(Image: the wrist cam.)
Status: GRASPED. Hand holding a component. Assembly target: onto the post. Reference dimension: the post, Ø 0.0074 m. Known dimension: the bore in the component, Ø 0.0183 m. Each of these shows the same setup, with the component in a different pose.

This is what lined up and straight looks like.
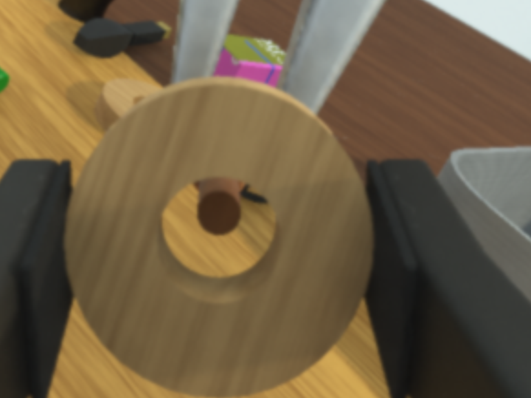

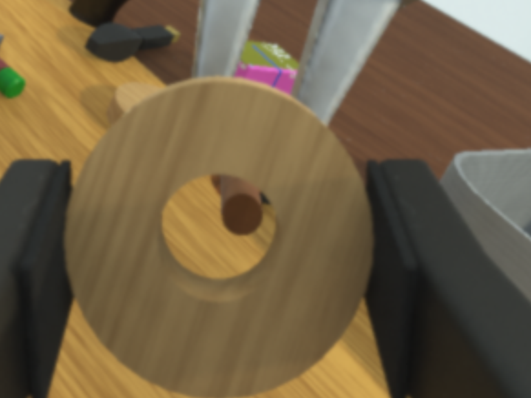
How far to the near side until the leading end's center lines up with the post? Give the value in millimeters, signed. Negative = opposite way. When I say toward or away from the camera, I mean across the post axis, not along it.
-3.1

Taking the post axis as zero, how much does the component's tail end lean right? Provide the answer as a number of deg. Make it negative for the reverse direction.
0

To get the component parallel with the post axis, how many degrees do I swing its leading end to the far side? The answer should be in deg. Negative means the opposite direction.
-2

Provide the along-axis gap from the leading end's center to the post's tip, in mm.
12.4

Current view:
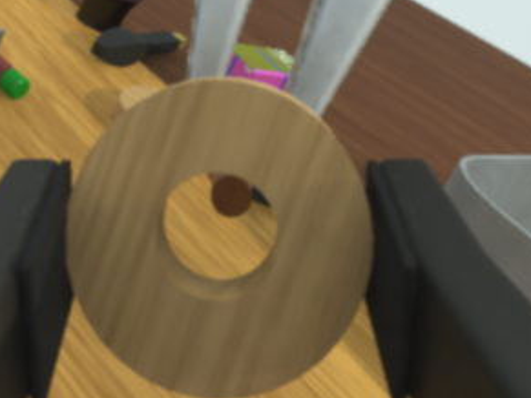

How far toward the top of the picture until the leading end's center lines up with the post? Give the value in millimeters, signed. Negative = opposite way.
0.8

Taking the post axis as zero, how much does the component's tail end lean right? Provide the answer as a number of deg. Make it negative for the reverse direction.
-2

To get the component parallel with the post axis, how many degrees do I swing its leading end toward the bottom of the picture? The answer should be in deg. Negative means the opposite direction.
-3

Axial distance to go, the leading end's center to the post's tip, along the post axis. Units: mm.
Can't tell exactly when looking along the axis: probably 7 to 22 mm. A side view would help.

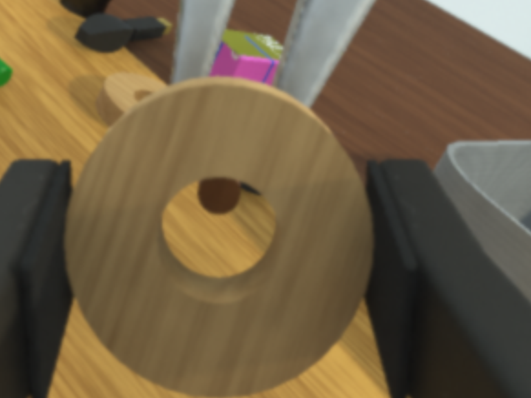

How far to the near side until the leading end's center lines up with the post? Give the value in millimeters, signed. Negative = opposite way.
2.2

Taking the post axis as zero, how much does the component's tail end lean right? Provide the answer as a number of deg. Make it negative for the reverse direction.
0

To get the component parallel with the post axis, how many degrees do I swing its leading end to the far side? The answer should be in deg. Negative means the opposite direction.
0

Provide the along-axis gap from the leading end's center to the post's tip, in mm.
7.3

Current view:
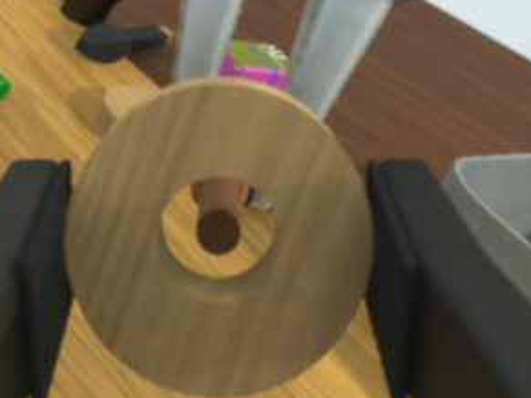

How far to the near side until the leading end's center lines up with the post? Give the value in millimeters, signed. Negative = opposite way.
-2.6

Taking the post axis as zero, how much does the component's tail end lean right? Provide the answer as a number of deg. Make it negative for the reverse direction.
0

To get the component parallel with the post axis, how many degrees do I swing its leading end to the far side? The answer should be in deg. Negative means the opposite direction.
0

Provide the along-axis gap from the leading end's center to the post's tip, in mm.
1.6

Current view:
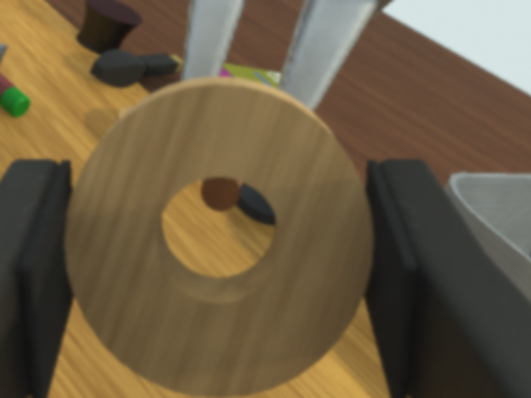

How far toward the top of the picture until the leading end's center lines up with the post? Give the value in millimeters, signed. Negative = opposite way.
0.0

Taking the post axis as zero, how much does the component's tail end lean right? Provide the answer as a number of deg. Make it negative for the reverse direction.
1

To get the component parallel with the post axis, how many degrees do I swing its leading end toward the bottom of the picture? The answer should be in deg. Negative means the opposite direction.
4

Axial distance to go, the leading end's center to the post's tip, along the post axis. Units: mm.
Can't tell exactly when looking along the axis: probably 16 to 32 mm. A side view would help.

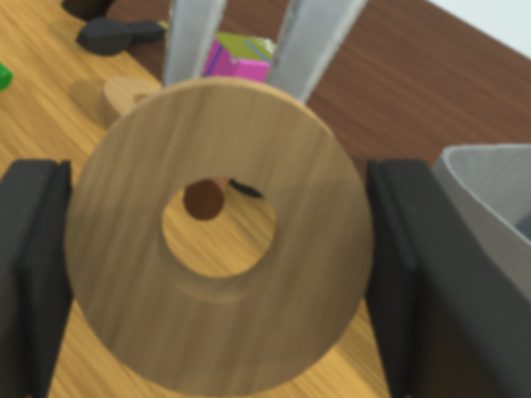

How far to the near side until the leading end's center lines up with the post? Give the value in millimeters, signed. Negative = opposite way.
-0.3

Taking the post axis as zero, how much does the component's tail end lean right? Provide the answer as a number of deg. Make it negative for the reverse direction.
1

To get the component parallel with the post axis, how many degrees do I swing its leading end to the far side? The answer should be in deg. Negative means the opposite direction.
0

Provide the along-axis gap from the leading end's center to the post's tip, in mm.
11.2

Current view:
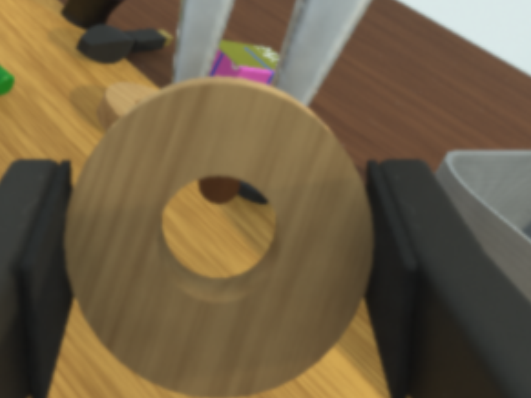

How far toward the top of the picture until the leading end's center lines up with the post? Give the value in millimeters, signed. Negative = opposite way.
3.3

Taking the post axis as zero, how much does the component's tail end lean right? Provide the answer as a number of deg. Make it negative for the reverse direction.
0

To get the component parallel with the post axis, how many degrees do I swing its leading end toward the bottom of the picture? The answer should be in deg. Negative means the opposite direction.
0

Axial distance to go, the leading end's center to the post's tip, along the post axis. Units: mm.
Can't tell exactly when looking along the axis: probably 6 to 21 mm. A side view would help.
